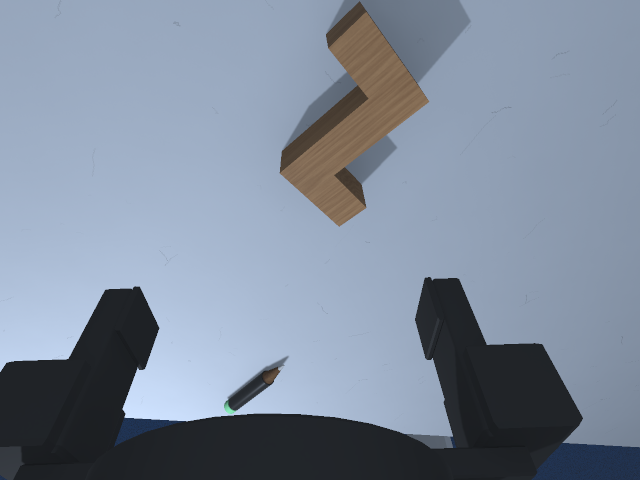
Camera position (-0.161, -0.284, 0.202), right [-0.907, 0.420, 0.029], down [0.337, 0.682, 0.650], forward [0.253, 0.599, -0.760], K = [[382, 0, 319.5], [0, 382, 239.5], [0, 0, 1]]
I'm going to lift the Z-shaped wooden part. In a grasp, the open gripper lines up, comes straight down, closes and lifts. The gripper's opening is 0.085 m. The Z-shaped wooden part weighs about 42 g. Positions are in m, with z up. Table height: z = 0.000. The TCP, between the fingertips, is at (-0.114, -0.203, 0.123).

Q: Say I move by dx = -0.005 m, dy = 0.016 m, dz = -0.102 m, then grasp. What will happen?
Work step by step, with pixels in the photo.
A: Open fingertips: (236, 173) and (393, 168)
Their height above the table: 0.021 m
Way in: clear.
The fingers overlap it by 0.004 m from their tips.
Width at the pads: 0.039 m
Once gripped, the pads press on it about 20° from head-on.
Weight: about 42 g
Center of mass: (347, 128), 0.026 m horizontally from the middle of where it's gripped
The pads can hold that.
Answer: It's held firmly, and lifts cleanly.

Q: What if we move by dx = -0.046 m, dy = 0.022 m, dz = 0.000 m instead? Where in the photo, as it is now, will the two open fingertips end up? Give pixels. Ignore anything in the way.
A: (311, 304) and (575, 296)

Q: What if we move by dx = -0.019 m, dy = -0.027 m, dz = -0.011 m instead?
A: (149, 202) and (449, 194)

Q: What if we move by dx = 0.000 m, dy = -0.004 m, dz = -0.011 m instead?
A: (151, 273) and (407, 264)

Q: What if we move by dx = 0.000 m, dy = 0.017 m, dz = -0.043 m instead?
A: (208, 251) and (406, 245)

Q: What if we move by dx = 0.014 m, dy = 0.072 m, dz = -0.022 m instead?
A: (245, 366) and (421, 360)

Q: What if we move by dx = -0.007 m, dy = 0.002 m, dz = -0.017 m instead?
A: (185, 267) and (428, 260)

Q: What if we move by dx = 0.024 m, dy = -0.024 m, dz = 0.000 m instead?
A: (29, 283) and (319, 273)

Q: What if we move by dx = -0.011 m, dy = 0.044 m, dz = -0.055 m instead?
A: (265, 265) and (439, 260)
